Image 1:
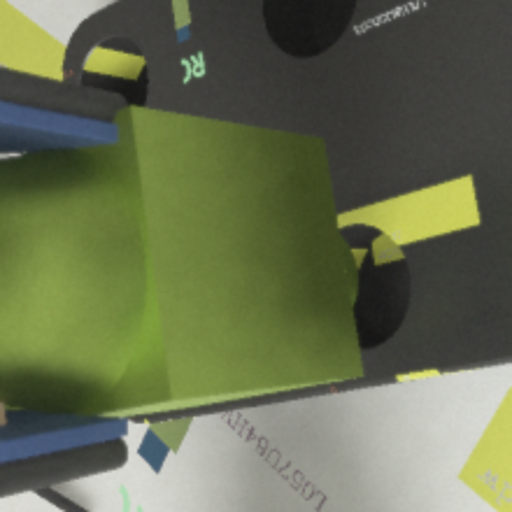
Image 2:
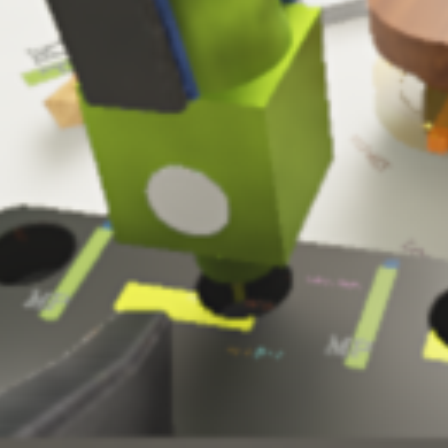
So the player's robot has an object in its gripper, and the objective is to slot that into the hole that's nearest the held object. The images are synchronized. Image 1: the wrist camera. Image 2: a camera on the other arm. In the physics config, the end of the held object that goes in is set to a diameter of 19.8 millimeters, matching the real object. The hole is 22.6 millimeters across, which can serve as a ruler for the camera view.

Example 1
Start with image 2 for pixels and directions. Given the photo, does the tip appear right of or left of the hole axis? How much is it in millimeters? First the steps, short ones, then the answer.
Tip at [239, 253], hole at [243, 283]
Gap along the axis ≈ 10.9 mm
Pushed straight in, it lands at [245, 288]
Its miss has a component of 0.7 px right
Scale that way ≈ 4.35 px/mm
Offset = 0.7 / 4.35 = 0.2 mm
So: right, 0.2 mm

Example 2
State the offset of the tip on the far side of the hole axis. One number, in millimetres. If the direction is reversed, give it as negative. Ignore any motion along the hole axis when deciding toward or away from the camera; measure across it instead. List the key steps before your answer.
Image 2: tip at [239, 253], hole at [243, 283]
Image 1: tip at [313, 279], hole at [355, 286]
Let g be the gap along the axis, d the offset away from image 2's camera, and s the offset to the right in image 2
s ≈ 0.2 mm
In image 2 it looks 6.8 mm out along the axis: 0.72 g + 0.69 d = 6.8
In image 1 it looks 7.2 mm out along the axis: 0.58 g - 0.49 d + 0.65 s = 7.2
Solving: g = 10.9 mm, d = -1.5 mm
So: -1.5

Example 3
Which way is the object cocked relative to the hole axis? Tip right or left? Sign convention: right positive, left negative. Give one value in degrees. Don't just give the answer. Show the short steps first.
Tip at [239, 253]
50 mm back along its center line: [207, 68]
If it were straight, that would be at [207, 68]
The difference has a component of 0.3 px left
At about 5.1 px/mm, that's 0.3 / 5.1 = 0.1 mm
Its tail end leans asin(0.1 / 50) = 0° that way
So: 0

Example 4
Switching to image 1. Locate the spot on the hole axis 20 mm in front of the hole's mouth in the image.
[285, 287]

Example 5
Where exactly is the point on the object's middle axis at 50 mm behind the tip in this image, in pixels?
[87, 280]

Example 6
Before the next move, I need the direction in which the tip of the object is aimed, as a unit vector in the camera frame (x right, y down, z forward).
[0.62, 0.02, 0.78]

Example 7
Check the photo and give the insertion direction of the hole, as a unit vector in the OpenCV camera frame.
[0.62, 0.02, 0.78]

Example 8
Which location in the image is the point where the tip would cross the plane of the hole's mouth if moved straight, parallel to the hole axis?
[350, 279]
